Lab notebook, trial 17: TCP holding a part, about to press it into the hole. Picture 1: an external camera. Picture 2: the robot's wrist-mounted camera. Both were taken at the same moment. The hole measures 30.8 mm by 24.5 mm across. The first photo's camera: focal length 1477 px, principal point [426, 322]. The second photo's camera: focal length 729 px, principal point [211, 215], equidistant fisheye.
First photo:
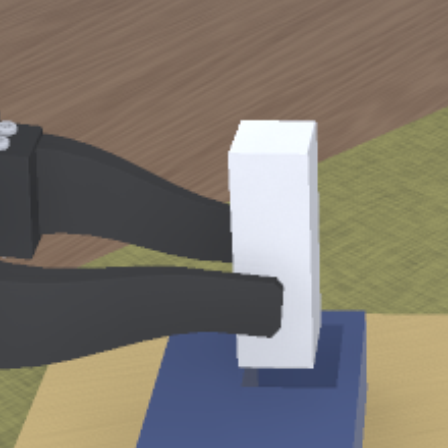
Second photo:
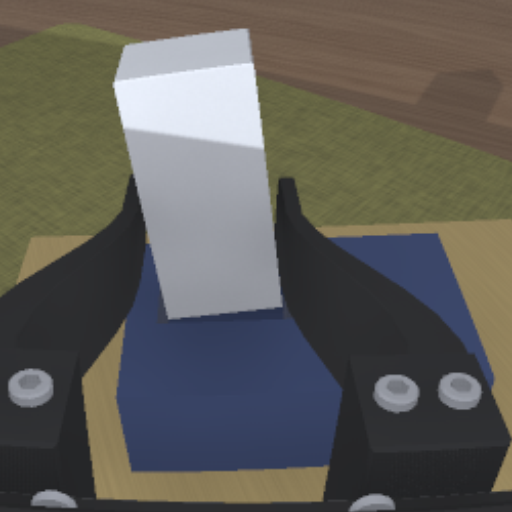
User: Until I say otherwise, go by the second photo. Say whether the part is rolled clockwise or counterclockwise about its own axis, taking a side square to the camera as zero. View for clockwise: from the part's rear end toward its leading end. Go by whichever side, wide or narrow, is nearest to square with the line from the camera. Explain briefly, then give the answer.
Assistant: Across its leading end, its midline runs from [170, 292] to [279, 280]
Square to the camera, that would run from [170, 295] to [278, 277]
So it's rolled about 5° clockwise
Answer: Clockwise

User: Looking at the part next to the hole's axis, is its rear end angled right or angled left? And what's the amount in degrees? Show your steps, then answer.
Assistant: Leading end at [224, 286]
50 mm back along its center line: [190, 90]
If it were straight, that would be at [215, 88]
The difference has a component of 25.2 px left
At about 5.14 px/mm, that's 25.2 / 5.14 = 4.9 mm
Its rear end leans asin(4.9 / 50) = 6° that way, so its leading end points right
Answer: 6° left

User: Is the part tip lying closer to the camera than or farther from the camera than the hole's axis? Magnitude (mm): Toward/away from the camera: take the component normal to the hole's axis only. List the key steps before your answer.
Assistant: The second photo: leading end at [224, 286], hole at [224, 286]
The first photo: leading end at [280, 346], hole at [294, 354]
Let g be the gap along the axis, d the offset away from the second photo's camera, and s the offset to the right in the second photo
s ≈ 0.1 mm
In the second photo it looks -0.1 mm out along the axis: 0.76 g + 0.64 d = -0.1
In the first photo it looks -3.4 mm across the axis (right is positive): 0.99 d - 0.1 s = -3.4
Solving: g = 2.8 mm, d = -3.4 mm
Answer: 3.4 mm closer

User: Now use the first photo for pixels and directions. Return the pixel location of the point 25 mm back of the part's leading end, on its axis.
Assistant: [277, 259]

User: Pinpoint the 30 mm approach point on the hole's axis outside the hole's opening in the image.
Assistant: [289, 255]

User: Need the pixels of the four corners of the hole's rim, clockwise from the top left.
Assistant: [254, 323], [343, 324], [336, 388], [240, 386]

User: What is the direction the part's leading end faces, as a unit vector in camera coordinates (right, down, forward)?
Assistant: [-0.01, 0.90, 0.44]

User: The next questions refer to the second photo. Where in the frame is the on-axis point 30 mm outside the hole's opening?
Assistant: [219, 178]

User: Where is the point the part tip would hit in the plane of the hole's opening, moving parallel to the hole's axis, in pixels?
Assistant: [225, 295]

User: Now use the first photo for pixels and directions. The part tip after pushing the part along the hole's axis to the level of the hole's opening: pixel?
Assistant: [281, 354]

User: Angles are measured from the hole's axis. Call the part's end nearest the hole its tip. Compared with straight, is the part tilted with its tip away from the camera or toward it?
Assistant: It's tilted with its tip toward the camera.
